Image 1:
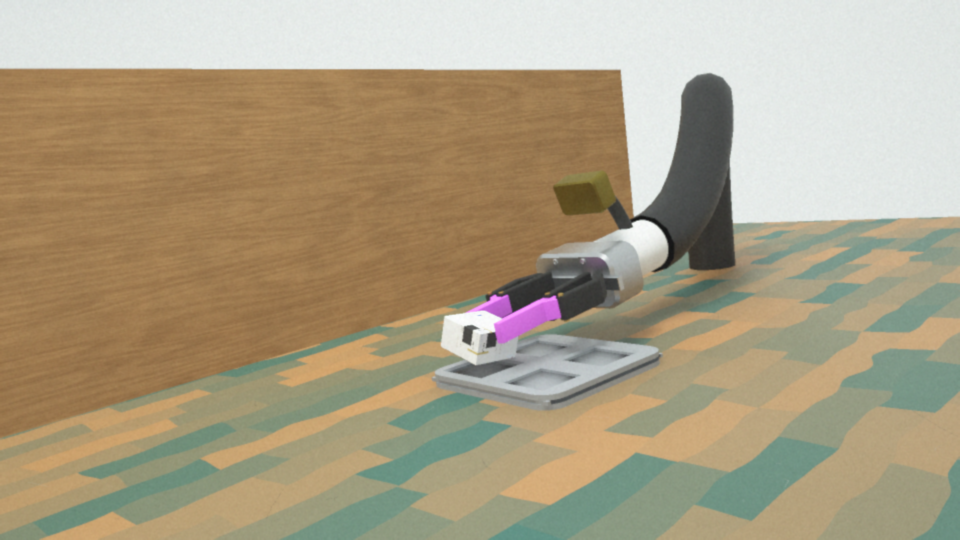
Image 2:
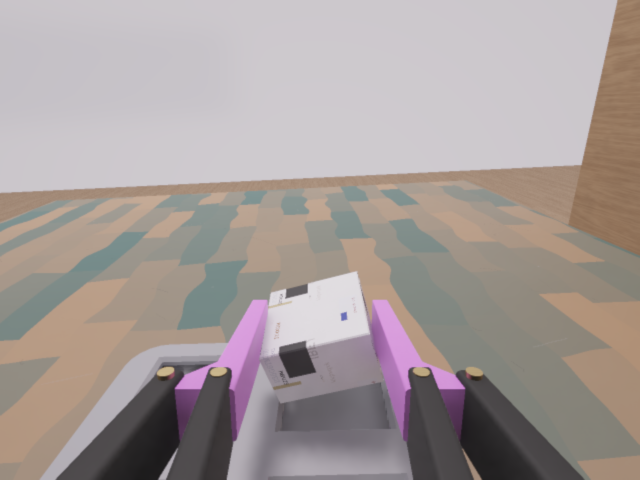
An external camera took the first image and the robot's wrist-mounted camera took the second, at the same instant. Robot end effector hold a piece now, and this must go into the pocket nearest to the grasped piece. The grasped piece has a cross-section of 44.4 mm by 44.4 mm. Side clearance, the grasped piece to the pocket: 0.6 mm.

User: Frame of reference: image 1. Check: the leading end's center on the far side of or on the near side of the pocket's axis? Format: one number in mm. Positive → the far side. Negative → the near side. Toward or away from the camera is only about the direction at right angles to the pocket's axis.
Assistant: -4

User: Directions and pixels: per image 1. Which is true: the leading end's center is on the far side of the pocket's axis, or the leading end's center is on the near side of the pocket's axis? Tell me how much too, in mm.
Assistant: Near side, 4 mm

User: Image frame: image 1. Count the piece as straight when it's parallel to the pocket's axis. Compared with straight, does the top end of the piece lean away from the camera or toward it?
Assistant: toward

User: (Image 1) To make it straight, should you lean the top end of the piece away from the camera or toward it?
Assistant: away

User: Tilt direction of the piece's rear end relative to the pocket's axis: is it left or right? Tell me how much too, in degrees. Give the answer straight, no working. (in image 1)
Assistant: Right, 14°

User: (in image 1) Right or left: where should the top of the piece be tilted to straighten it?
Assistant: left
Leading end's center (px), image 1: (477, 352)
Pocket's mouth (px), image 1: (483, 366)
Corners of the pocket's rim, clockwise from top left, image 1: (445, 370), (485, 356), (521, 362), (481, 377)
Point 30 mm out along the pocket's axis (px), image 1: (479, 331)
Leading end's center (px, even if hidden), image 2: (329, 354)
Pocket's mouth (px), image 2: (333, 385)
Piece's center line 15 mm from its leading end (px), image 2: (320, 330)
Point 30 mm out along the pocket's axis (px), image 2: (331, 331)
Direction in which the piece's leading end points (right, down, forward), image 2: [0.28, 0.86, 0.44]
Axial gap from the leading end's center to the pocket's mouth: 14 mm
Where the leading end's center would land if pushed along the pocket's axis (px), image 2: (330, 378)
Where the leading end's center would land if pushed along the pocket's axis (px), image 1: (479, 368)

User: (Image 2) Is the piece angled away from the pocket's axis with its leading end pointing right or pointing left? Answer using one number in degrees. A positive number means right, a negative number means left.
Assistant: 14

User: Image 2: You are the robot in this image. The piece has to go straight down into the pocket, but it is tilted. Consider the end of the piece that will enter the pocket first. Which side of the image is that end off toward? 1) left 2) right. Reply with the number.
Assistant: 2
